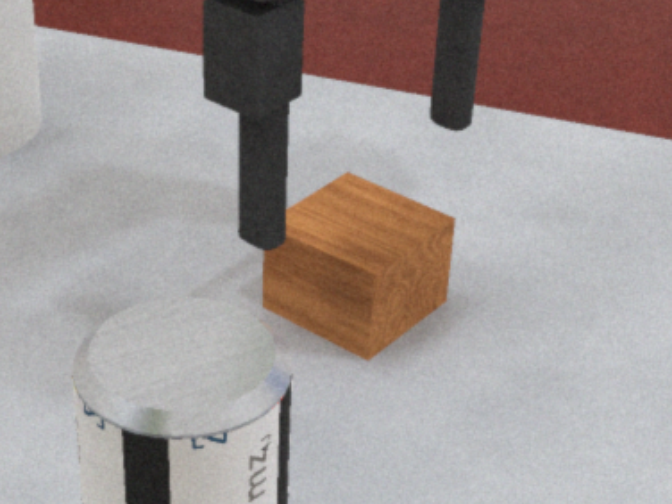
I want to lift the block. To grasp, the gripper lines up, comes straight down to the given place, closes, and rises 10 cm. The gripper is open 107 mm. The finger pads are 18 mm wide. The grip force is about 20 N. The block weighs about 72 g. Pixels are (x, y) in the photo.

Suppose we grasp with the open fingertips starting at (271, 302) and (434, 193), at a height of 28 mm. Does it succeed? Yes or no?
Yes
